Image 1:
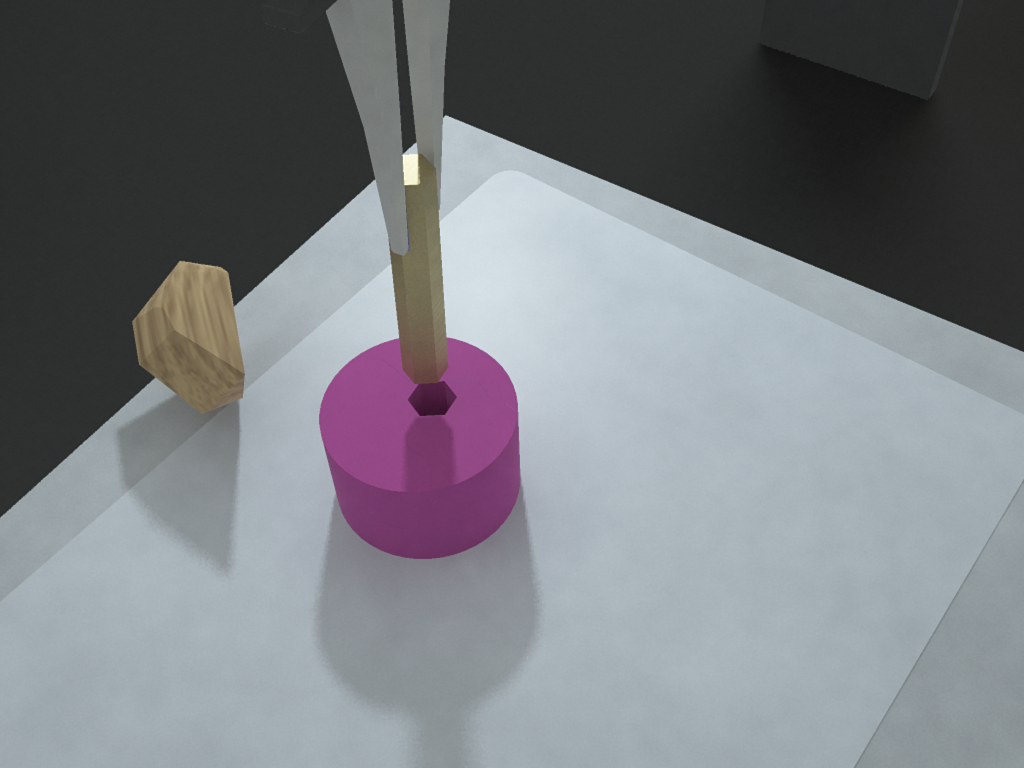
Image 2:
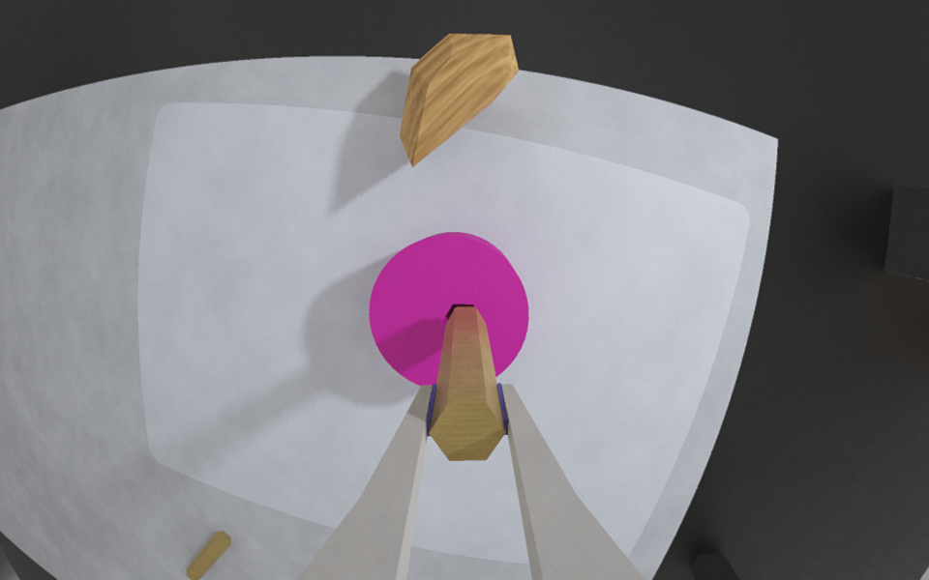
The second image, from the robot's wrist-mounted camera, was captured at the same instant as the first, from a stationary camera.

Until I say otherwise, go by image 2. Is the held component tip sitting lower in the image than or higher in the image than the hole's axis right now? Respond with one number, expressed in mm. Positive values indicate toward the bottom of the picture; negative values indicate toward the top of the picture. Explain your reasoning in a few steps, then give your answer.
Leading end at [465, 323], hole at [462, 321]
Gap along the axis ≈ 16.1 mm
Pushed straight in, it lands at [466, 316]
Its miss has a component of 5.5 px toward the top of the picture
Scale that way ≈ 1.87 px/mm
Offset = 5.5 / 1.87 = 2.9 mm
Answer: -2.9

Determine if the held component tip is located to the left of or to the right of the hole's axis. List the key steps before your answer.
Leading end at [465, 323], hole at [462, 321]
Gap along the axis ≈ 16.1 mm
Pushed straight in, it lands at [466, 316]
Its miss has a component of 4.1 px to the right
Scale that way ≈ 1.93 px/mm
Offset = 4.1 / 1.93 = 2.1 mm
Answer: right

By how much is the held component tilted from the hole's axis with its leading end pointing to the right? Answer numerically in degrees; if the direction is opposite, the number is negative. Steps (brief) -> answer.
Leading end at [465, 323]
50 mm back along its center line: [466, 359]
If it were straight, that would be at [461, 357]
The difference has a component of 4.9 px to the right
At about 2.72 px/mm, that's 4.9 / 2.72 = 1.8 mm
Its back end leans asin(1.8 / 50) = 2° that way, so its leading end points to the left
Answer: -2

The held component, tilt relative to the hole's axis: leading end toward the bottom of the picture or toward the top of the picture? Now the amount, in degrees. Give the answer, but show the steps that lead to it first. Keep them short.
Leading end at [465, 323]
50 mm back along its center line: [466, 359]
If it were straight, that would be at [461, 357]
The difference has a component of 1.4 px toward the bottom of the picture
At about 2.56 px/mm, that's 1.4 / 2.56 = 0.5 mm
Its back end leans asin(0.5 / 50) = 1° that way, so its leading end points toward the top of the picture
Answer: up, 1°
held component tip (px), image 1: [425, 368]
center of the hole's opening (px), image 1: [432, 398]
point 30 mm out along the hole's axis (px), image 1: [426, 352]
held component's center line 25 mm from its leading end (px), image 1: [422, 327]
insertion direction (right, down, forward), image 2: [0.04, -0.19, 0.98]
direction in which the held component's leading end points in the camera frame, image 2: [0.01, -0.20, 0.98]
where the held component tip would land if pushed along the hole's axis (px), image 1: [428, 392]

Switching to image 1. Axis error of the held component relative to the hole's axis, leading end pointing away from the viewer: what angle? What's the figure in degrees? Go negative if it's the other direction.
-1
